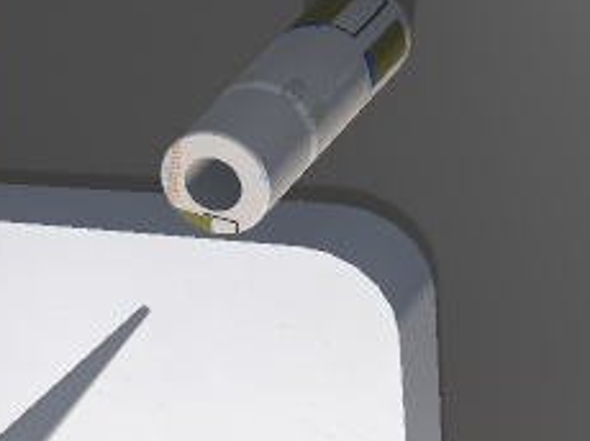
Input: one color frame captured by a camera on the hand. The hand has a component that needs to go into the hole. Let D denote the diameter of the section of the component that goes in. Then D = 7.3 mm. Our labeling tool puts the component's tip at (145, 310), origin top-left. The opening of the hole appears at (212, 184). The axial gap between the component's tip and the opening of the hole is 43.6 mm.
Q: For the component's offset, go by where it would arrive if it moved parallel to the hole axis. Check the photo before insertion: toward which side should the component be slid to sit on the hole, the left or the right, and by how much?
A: The left, 5.5 mm
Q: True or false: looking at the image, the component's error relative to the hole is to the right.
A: True
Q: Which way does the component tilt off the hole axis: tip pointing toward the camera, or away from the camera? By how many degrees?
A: 0.0 degrees
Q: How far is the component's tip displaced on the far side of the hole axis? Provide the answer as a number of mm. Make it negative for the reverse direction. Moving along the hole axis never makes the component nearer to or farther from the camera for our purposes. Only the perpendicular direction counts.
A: -15.7
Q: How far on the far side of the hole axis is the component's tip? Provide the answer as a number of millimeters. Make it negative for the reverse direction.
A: -15.7
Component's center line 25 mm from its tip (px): (44, 418)
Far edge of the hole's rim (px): (196, 202)
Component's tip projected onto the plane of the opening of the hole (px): (298, 145)
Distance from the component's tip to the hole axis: 16.6 mm
